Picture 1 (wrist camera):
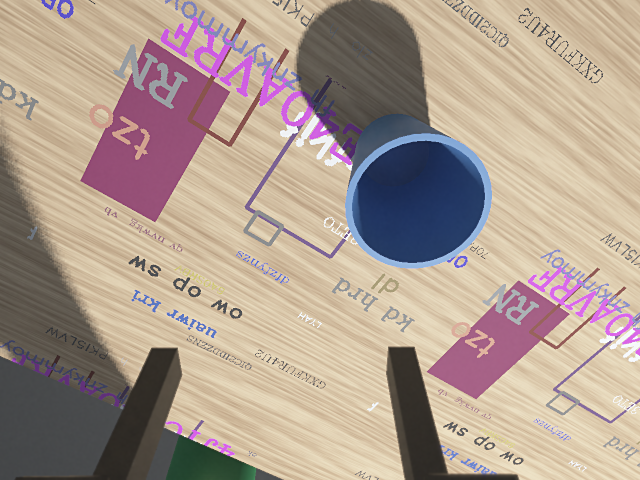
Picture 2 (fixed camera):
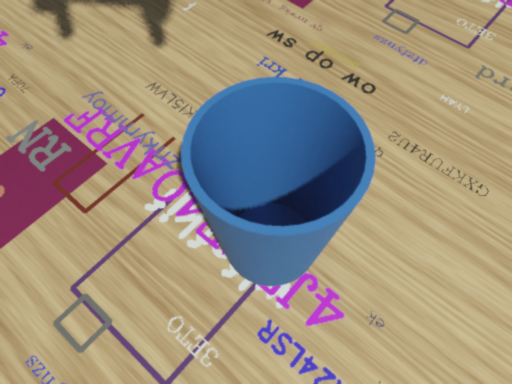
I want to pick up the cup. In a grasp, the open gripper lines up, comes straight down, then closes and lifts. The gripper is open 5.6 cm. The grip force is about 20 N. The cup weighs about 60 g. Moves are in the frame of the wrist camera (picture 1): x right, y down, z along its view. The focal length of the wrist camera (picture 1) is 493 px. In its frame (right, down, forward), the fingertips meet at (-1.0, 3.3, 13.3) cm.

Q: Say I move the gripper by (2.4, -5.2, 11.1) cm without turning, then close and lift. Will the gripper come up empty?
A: Yes.

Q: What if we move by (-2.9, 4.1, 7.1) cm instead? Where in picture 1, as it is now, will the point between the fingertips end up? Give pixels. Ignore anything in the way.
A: (226, 418)

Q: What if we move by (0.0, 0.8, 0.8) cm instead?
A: (285, 383)

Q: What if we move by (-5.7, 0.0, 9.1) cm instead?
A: (173, 311)

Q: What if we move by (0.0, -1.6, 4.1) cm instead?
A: (292, 288)

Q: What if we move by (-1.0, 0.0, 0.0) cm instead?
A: (246, 360)

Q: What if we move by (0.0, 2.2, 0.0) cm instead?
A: (285, 442)

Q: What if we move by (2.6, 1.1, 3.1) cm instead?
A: (369, 372)

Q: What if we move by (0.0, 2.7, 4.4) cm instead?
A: (292, 406)
